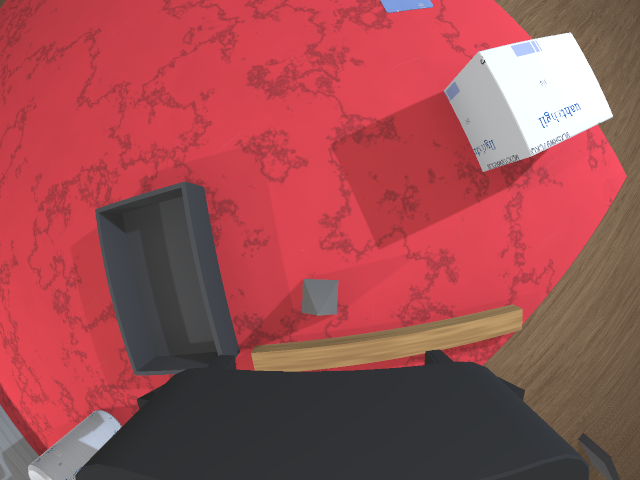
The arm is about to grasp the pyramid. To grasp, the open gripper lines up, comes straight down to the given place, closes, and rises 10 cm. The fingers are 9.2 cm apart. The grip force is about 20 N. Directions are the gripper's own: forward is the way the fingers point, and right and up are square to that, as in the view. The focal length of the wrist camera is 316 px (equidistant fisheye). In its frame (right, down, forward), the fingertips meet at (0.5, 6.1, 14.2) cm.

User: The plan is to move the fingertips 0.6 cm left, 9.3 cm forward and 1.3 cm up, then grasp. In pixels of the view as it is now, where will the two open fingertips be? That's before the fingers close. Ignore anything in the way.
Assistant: (260, 297) and (381, 295)

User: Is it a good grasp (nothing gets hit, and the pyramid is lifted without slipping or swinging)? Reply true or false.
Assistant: true

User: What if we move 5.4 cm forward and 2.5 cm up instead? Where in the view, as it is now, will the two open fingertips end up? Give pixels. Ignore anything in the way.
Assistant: (256, 294) and (401, 290)

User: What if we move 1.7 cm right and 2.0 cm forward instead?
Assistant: (276, 351) and (442, 344)
